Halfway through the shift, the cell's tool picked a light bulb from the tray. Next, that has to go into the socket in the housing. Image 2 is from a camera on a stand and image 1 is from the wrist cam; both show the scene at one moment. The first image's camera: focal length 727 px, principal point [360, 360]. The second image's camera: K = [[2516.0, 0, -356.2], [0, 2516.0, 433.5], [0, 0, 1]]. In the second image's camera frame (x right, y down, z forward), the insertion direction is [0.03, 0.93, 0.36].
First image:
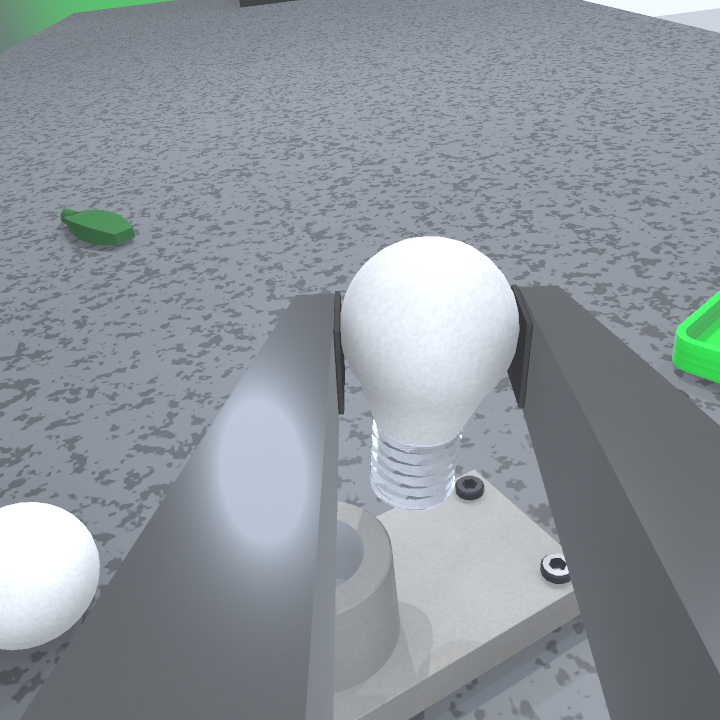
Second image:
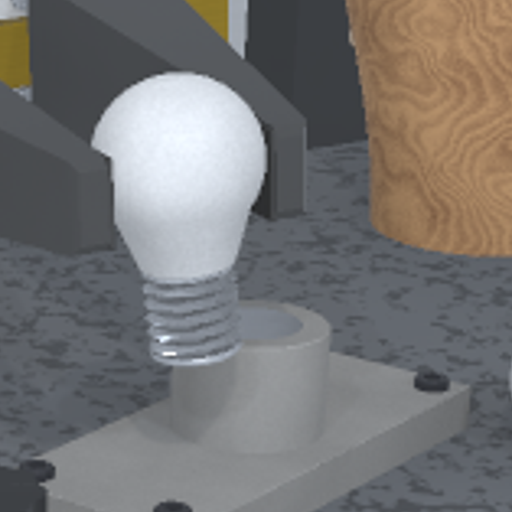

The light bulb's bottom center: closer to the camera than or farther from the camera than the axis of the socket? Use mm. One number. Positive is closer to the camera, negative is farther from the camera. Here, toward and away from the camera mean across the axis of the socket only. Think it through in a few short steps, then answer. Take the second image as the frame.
The second image: bottom at [196, 350], socket at [252, 323]
The first image: bottom at [411, 483], socket at [313, 553]
Let g be the gap along the axis, d the offset away from the second image's camera, and s the offset to the right in the second image
s ≈ -9.7 mm
In the second image it looks -5.3 mm out along the axis: 0.95 g + 0.32 d = -5.3
In the first image it looks 9.2 mm out along the axis: 0.7 g - 0.56 d + 0.45 s = 9.2
Solving: g = 1.8 mm, d = -22.0 mm
So: 22.0

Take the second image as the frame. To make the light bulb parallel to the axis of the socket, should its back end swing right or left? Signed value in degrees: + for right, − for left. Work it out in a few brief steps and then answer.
Bottom at [196, 350]
50 mm back along its center line: [169, 83]
If it were straight, that would be at [210, 77]
The difference has a component of 40.4 px left
At about 5.91 px/mm, that's 40.4 / 5.91 = 6.8 mm
Its back end leans asin(6.8 / 50) = 8° that way, so its bottom points right
So: 8

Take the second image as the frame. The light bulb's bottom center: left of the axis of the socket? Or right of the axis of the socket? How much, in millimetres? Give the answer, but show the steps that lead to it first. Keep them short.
Bottom at [196, 350], socket at [252, 323]
Gap along the axis ≈ 1.9 mm
Pushed straight in, it lands at [196, 359]
Its miss has a component of 54.1 px left
Scale that way ≈ 5.57 px/mm
Offset = 54.1 / 5.57 = 9.7 mm
So: left, 9.7 mm

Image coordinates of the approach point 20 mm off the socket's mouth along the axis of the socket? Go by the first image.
[297, 470]

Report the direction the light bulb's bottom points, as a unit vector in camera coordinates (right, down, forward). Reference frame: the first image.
[-0.04, 0.84, 0.55]

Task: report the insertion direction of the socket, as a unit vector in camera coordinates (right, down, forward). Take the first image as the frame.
[0.10, 0.84, 0.53]

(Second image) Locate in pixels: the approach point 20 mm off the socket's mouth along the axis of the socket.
[258, 220]

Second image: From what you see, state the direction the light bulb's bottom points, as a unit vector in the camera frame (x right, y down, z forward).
[0.18, 0.91, 0.37]

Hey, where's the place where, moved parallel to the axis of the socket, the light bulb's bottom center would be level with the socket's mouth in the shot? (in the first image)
[411, 490]

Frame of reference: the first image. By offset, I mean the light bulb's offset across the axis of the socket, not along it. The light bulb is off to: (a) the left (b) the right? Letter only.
b

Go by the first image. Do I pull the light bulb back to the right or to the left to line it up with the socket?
left
